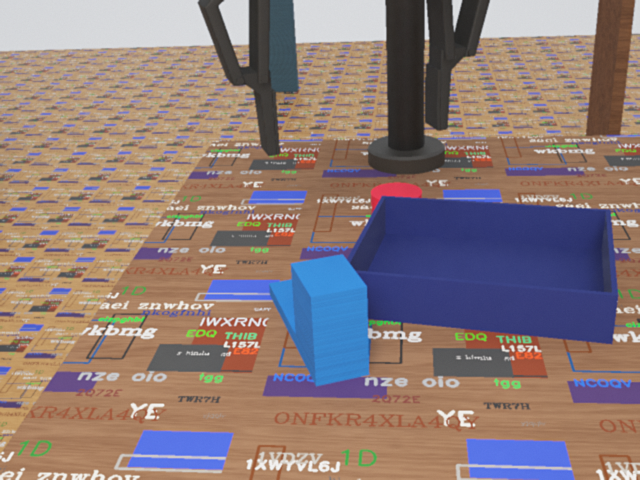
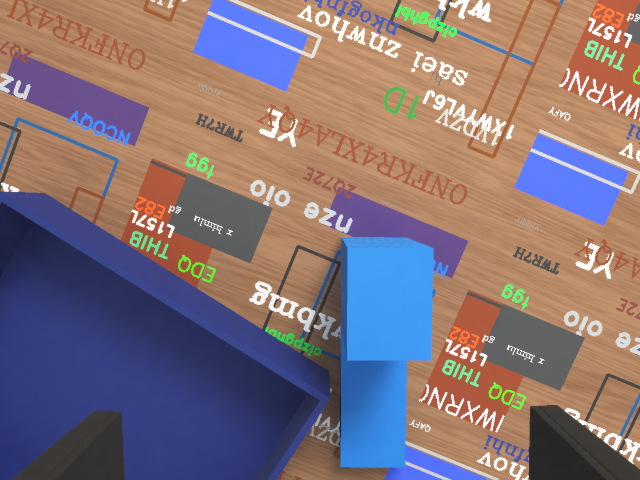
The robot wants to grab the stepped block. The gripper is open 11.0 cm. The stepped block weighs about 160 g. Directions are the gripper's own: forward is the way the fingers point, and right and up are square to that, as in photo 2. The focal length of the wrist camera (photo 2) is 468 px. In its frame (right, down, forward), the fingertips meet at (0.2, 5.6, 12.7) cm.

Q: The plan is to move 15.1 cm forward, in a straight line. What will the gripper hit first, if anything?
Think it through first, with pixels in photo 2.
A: Path of the gripper's tip: (325, 444) to (323, 314)
Height above the table: 15.8 cm to 0.8 cm
After 11.9 cm, a finger hits the tray at (218, 337).
Answer: The tray

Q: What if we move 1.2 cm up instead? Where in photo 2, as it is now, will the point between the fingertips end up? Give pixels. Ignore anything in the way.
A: (325, 400)

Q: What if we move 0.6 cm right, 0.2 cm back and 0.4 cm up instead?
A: (347, 433)

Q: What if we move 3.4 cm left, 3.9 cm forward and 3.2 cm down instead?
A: (231, 476)

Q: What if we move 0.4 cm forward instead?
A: (325, 436)

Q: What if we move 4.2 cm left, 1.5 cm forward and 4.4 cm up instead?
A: (183, 279)

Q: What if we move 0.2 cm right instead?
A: (333, 444)
